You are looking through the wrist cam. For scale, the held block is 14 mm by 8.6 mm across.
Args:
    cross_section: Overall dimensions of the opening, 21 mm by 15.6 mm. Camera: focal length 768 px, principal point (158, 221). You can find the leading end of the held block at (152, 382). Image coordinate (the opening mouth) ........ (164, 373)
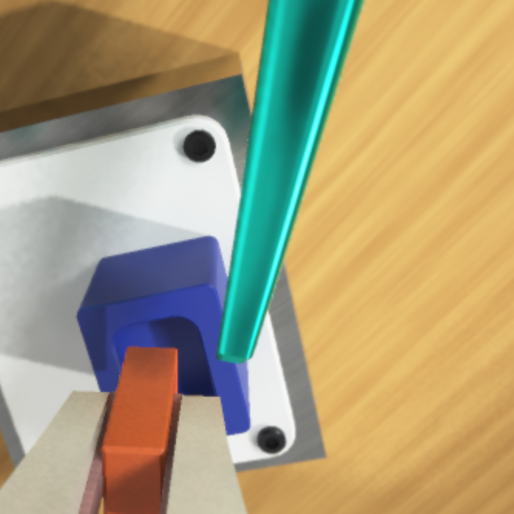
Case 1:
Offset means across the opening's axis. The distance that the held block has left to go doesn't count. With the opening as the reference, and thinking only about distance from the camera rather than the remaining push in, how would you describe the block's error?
Closer to the camera than the target
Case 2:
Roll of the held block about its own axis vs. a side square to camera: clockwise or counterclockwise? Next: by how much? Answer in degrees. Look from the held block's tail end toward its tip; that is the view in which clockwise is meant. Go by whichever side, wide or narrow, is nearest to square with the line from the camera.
Counterclockwise, 9.0 deg
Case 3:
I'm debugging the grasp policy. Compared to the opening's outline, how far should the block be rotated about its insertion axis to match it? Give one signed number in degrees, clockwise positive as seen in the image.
-14.2°
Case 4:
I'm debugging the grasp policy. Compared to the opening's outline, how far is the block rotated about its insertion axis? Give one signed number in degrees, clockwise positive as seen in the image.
14.2°
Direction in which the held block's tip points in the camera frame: [0.09, -0.33, 0.94]
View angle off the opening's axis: 30.8 deg
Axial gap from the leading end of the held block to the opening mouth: 0.0096 m
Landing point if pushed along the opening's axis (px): (157, 354)
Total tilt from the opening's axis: 0.0 deg
